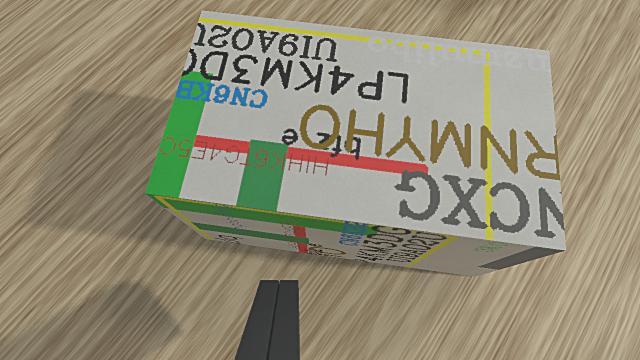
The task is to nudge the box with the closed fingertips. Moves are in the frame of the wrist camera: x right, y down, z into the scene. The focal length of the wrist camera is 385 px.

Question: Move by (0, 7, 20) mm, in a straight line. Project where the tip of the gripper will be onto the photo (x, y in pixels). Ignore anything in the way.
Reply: (286, 315)

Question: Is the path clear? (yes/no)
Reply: yes

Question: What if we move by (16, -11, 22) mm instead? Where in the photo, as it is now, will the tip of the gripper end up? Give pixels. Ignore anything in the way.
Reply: (334, 259)

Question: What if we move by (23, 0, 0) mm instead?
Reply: (363, 313)
